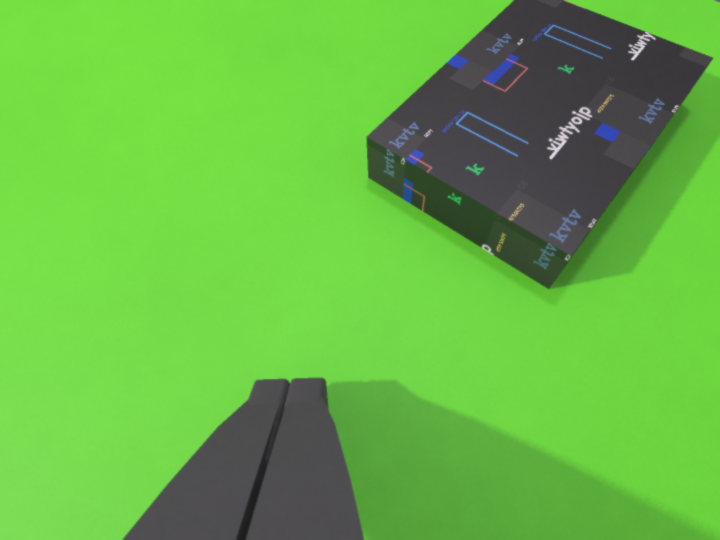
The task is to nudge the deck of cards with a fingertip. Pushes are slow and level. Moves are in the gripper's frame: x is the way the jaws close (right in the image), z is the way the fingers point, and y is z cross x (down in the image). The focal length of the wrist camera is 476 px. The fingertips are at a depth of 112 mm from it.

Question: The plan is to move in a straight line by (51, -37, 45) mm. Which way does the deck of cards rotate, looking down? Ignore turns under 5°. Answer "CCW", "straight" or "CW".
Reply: straight

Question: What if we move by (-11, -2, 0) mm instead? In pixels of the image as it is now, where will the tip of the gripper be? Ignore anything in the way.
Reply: (243, 390)
